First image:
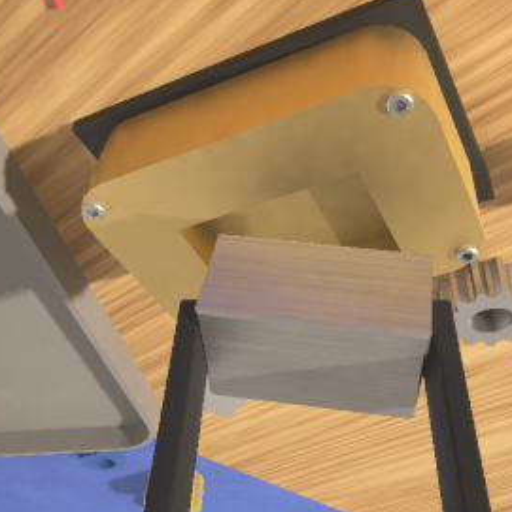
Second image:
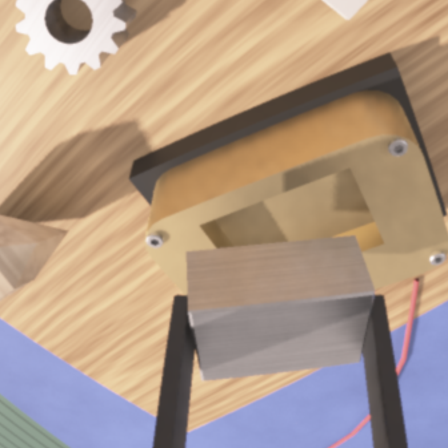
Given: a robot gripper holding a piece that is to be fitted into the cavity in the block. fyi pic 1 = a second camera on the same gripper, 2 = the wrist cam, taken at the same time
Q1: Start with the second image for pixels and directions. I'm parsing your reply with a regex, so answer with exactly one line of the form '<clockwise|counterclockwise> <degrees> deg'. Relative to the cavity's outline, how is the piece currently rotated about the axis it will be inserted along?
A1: clockwise 25 deg

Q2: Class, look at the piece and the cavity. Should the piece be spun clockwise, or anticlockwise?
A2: anticlockwise

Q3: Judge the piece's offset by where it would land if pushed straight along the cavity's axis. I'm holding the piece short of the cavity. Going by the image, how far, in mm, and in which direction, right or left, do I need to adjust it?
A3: 7.3 mm, right

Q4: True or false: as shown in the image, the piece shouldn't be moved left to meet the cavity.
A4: True

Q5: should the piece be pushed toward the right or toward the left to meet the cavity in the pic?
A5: toward the right

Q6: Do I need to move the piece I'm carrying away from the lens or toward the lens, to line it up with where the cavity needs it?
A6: I need to move it toward the lens.

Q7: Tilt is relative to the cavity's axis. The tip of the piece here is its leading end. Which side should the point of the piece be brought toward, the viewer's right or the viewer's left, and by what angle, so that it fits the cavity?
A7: The viewer's right, 6°

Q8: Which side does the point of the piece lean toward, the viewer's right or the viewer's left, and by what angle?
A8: The viewer's left, 6°
